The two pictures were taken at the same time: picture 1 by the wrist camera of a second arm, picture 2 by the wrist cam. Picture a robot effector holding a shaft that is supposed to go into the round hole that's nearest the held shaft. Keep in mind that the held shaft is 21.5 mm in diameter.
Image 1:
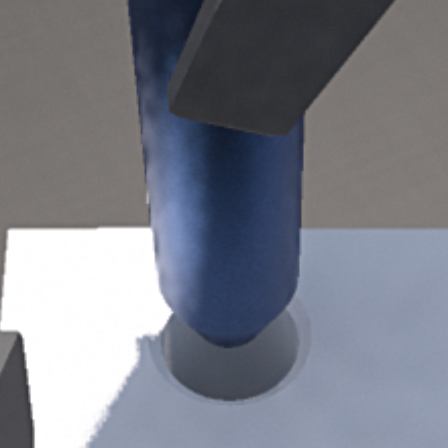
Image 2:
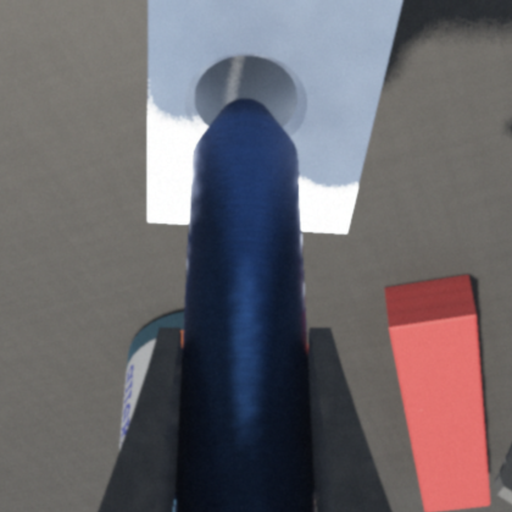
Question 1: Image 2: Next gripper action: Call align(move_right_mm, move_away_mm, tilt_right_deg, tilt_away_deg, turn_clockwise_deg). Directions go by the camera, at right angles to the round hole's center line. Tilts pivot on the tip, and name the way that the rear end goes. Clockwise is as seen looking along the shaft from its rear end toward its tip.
align(0.2, -0.1, 0, 0, 0)
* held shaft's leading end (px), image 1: (229, 319)
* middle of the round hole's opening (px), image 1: (230, 334)
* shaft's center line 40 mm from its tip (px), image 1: (223, 158)
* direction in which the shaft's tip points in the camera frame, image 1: [-0.05, 0.50, 0.86]
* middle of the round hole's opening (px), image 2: (245, 105)
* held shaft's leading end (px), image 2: (245, 119)
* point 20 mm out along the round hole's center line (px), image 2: (245, 170)
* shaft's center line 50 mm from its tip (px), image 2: (245, 301)
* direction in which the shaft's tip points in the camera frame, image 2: [0.00, -0.81, 0.59]
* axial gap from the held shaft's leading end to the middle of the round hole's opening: 4.3 mm
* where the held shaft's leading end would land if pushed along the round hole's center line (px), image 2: (245, 105)
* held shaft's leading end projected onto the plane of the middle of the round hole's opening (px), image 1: (229, 333)
